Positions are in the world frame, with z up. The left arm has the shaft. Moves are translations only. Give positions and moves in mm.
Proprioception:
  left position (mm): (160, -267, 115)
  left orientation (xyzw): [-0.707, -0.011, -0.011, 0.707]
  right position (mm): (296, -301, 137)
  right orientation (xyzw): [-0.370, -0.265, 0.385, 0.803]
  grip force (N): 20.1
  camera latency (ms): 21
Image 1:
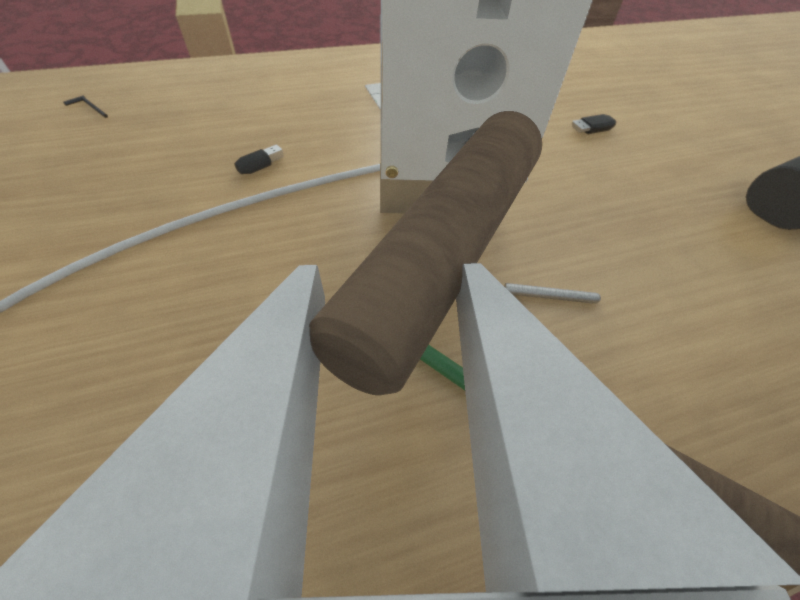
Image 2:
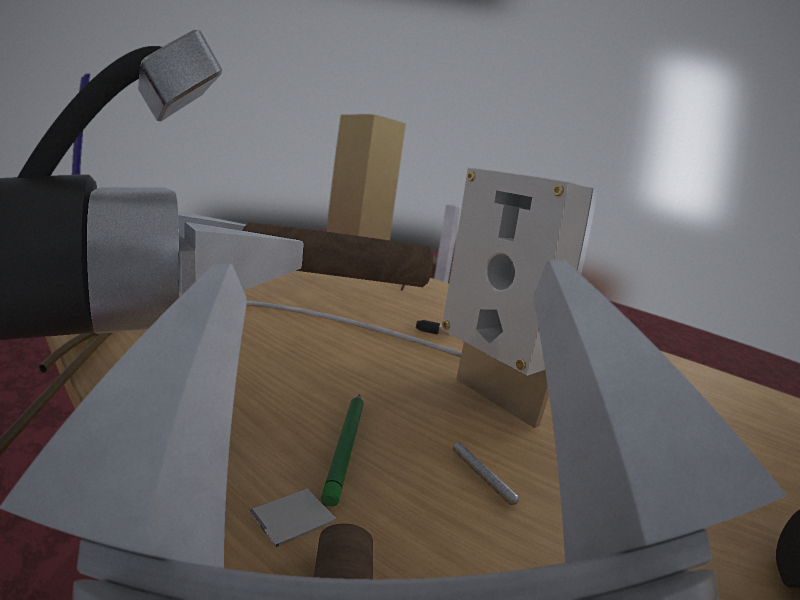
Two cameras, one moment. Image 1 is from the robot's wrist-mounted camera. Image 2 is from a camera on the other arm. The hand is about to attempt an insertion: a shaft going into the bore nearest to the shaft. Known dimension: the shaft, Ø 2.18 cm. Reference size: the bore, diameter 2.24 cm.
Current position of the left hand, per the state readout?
(160, -267, 115)
